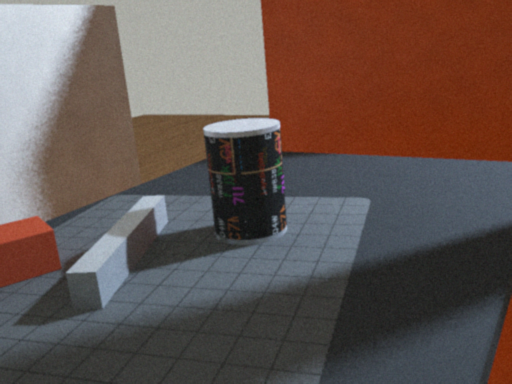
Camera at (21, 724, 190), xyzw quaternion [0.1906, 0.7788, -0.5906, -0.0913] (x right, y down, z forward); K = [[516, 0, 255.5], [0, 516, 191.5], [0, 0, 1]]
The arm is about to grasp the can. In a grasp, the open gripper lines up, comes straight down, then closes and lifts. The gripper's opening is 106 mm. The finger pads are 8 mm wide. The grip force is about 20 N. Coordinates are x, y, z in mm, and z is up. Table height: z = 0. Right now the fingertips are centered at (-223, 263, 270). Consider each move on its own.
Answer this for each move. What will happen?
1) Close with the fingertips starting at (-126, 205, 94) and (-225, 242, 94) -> It slips out as the fingers close.
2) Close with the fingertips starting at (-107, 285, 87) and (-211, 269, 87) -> It's held firmly, and lifts cleanly.
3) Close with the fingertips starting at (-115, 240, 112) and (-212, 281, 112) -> The fingers miss it, and close on air.
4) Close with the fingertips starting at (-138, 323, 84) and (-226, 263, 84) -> It slips out as the fingers close.
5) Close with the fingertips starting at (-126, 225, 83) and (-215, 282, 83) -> It's held firmly, and lifts cleanly.
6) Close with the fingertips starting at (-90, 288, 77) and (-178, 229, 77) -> A finger hits the can on the way in.
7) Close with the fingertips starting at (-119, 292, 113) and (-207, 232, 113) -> The fingers miss it, and close on air.
